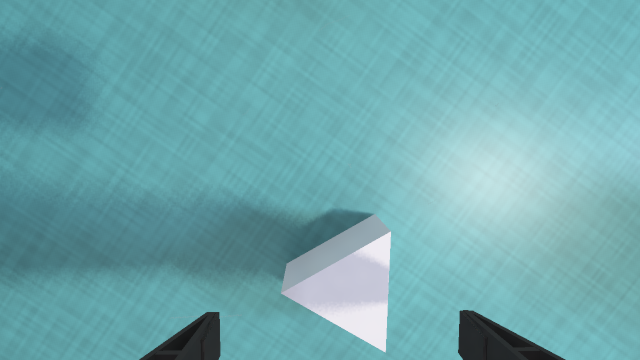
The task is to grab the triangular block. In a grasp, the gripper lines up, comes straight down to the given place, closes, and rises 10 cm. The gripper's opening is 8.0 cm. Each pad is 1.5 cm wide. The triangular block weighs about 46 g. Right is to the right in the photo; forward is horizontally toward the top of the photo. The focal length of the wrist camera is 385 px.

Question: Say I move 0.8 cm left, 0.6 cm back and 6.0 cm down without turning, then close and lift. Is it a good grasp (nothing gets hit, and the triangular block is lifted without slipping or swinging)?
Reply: Yes

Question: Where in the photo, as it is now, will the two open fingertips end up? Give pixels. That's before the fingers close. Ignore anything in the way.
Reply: (233, 284) and (396, 283)

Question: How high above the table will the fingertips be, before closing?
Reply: 1.8 cm

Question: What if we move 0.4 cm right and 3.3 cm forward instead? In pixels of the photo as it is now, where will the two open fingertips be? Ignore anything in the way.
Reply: (230, 235) and (474, 234)

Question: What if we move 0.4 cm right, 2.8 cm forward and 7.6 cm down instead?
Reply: (260, 211) and (412, 211)

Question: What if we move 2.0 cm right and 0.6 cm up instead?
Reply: (278, 342) and (526, 339)

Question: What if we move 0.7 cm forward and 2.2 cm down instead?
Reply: (233, 289) and (437, 288)
